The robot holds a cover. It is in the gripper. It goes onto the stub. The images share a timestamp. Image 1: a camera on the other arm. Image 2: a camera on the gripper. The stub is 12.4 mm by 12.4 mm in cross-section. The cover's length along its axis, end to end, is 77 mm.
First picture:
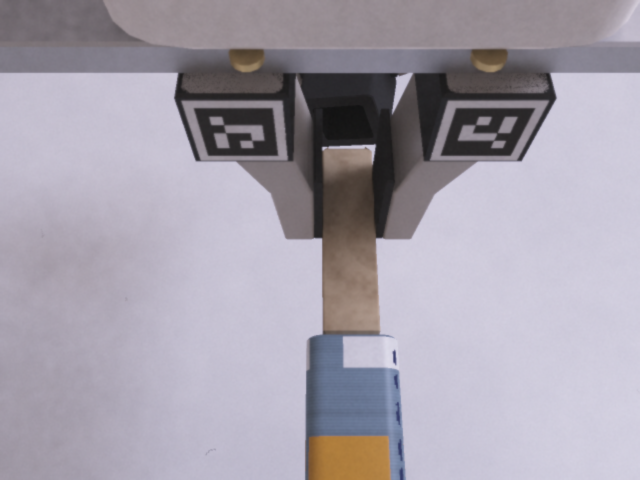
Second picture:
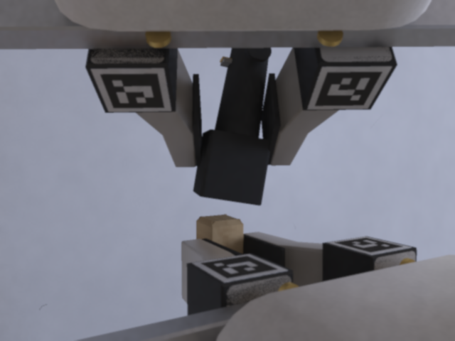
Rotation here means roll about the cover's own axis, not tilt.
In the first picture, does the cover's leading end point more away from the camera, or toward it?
toward
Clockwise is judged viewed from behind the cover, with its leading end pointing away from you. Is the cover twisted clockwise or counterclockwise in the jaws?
counterclockwise
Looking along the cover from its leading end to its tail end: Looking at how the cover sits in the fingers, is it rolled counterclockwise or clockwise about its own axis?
clockwise
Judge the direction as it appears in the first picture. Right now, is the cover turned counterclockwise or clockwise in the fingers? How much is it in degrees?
clockwise, 9°
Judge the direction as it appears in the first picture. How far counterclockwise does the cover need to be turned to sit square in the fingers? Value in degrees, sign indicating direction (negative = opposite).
9
